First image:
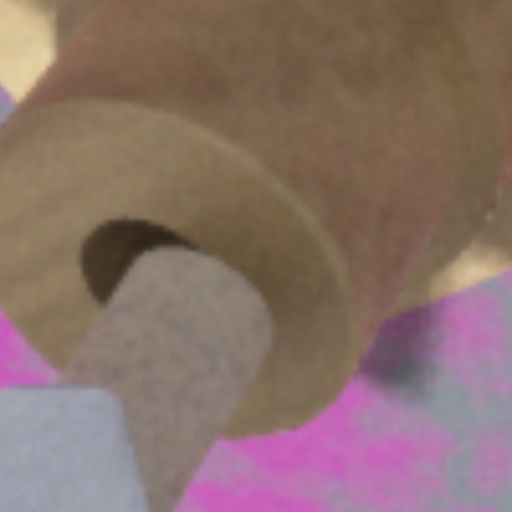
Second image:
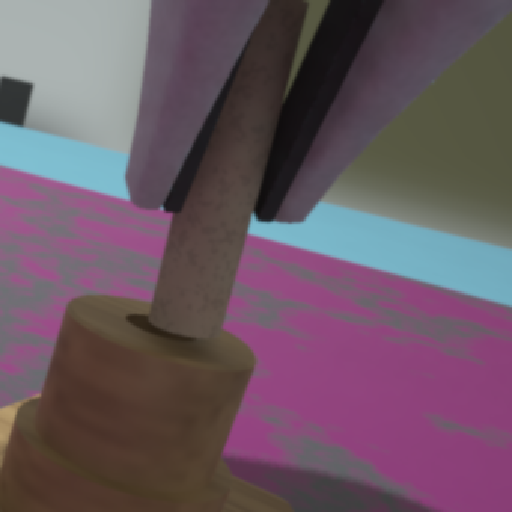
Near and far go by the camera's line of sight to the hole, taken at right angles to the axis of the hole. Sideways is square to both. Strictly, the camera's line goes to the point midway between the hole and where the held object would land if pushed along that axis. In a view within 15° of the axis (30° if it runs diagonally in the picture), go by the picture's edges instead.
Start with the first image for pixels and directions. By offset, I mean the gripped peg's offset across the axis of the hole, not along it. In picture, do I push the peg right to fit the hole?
No
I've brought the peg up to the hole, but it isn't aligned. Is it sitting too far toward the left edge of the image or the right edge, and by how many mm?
The right edge, 2.4 mm
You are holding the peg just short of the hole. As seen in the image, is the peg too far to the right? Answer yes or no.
Yes
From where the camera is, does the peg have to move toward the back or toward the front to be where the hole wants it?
back
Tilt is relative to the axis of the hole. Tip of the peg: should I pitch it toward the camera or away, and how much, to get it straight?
Away, 5°
